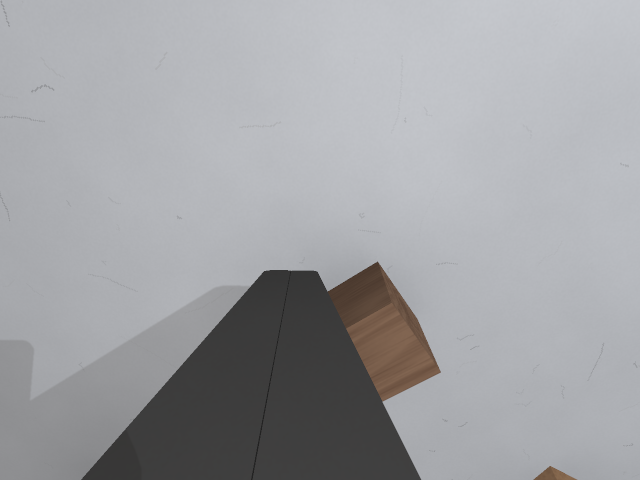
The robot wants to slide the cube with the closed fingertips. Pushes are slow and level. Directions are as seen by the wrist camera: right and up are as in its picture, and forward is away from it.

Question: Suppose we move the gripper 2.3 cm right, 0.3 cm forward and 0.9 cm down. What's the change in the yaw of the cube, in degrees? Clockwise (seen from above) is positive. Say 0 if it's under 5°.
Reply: 35

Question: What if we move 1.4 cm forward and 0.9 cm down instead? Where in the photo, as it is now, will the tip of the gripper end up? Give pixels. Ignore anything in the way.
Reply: (295, 299)

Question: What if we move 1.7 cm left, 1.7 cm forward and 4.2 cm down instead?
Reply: (243, 400)

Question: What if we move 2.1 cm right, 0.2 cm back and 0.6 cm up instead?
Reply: (368, 252)

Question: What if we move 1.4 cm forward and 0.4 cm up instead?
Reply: (295, 259)
